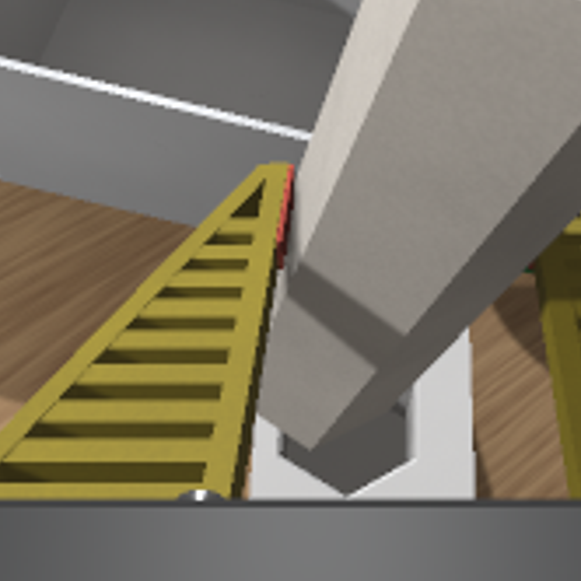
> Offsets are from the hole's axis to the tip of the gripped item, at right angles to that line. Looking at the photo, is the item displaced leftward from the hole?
Yes
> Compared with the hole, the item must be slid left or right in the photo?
Right
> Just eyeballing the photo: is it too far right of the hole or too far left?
It's too far left.
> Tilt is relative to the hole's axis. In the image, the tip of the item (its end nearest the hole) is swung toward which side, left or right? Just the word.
left
